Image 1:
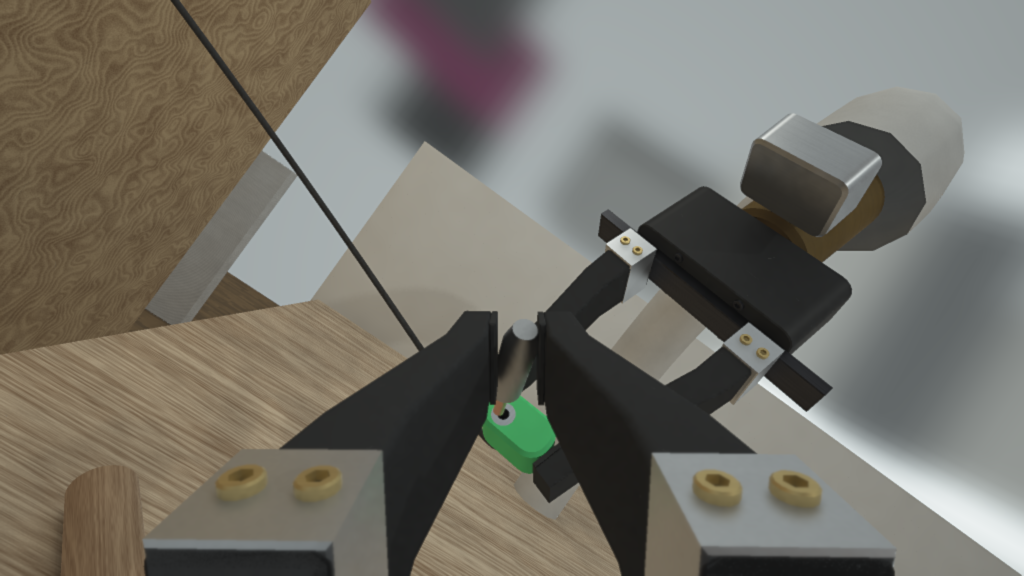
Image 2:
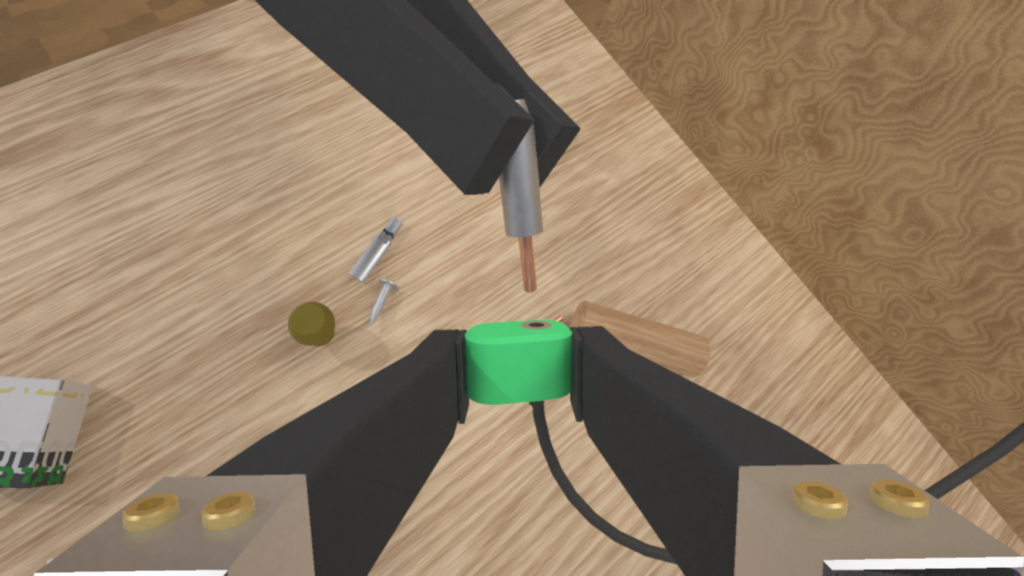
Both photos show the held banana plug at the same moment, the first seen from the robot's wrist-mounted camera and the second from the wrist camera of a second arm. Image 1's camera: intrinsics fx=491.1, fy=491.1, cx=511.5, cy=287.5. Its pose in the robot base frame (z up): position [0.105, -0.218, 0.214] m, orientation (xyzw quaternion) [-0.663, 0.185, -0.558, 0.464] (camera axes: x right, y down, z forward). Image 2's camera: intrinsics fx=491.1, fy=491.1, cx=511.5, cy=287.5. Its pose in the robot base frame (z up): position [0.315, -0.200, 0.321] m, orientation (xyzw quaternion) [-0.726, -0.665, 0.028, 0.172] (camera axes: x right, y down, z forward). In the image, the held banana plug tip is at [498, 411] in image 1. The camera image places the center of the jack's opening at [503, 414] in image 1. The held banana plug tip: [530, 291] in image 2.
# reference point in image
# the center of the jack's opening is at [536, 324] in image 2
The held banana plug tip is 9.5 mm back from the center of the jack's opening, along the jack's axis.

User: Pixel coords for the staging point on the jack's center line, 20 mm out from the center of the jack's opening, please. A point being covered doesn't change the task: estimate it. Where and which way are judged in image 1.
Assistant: [502, 389]
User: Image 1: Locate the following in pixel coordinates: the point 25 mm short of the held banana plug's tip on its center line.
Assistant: [509, 378]
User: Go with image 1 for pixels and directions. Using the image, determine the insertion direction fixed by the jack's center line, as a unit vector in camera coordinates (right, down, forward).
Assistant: [0.01, 0.63, 0.78]
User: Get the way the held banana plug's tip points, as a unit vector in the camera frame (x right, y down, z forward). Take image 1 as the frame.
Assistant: [-0.16, 0.62, 0.77]
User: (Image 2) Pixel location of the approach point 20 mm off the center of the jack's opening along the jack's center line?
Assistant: [536, 257]
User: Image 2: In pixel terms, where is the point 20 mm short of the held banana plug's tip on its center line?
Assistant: [523, 225]
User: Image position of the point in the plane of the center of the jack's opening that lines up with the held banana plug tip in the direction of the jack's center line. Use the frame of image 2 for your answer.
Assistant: [530, 322]
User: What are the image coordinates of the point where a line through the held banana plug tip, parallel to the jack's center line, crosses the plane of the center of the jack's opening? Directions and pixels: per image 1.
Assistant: [498, 422]
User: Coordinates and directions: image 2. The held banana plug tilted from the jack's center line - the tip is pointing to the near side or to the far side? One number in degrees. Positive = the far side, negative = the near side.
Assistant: 8
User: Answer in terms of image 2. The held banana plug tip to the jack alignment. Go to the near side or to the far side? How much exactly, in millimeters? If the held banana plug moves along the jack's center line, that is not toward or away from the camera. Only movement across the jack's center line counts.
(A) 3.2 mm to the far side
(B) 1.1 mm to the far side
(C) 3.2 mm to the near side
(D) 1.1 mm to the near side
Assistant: C
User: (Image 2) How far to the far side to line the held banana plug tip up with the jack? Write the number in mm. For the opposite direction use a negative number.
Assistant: -3.2
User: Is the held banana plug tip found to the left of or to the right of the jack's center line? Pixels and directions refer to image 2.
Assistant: Left
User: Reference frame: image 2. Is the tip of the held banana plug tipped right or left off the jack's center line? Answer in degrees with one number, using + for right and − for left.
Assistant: 5
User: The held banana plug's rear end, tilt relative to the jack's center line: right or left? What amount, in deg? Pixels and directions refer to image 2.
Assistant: 5° left
